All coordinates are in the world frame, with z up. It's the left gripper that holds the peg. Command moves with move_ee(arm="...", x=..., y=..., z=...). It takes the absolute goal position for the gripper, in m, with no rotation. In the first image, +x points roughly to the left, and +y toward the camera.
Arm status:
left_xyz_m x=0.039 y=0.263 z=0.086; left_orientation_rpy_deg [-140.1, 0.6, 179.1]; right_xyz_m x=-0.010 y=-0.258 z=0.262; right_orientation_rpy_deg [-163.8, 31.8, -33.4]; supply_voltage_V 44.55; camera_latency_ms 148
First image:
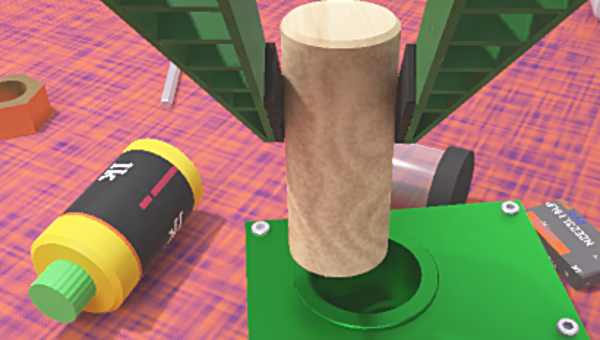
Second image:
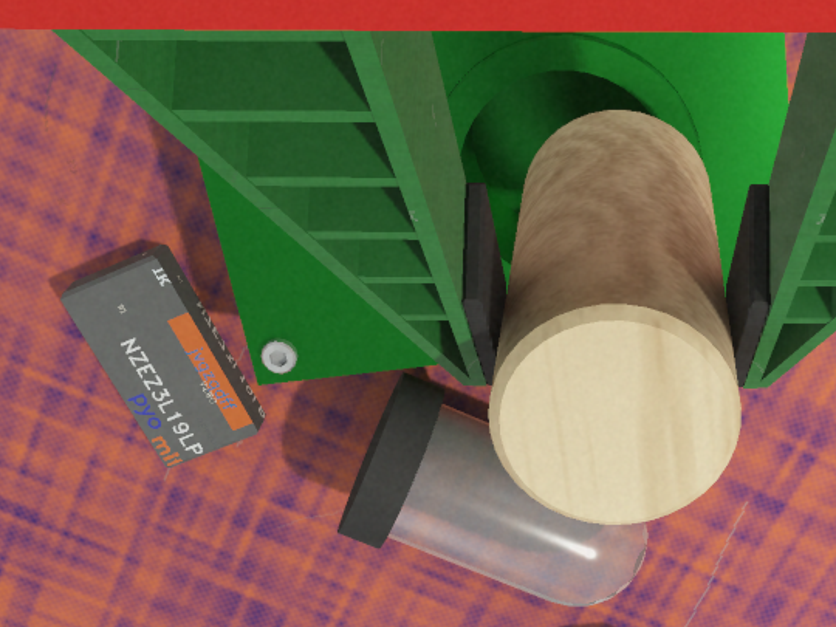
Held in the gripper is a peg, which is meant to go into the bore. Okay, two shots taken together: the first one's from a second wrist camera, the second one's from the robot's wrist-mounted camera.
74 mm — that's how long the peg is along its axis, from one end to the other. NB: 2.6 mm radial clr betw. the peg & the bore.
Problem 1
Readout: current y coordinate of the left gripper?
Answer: 0.263 m
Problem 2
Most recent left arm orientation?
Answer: [-140.1, 0.6, 179.1]
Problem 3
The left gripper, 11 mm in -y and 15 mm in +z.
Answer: move_ee(arm="left", x=0.039, y=0.252, z=0.101)
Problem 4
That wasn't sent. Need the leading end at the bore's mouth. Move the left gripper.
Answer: move_ee(arm="left", x=0.030, y=0.264, z=0.076)
